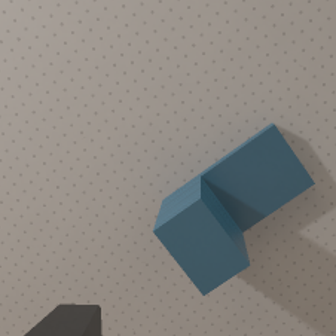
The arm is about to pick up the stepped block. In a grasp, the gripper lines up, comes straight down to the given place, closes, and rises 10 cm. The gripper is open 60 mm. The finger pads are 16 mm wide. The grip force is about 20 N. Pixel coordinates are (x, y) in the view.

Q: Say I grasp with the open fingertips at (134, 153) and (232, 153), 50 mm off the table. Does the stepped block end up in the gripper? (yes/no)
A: no
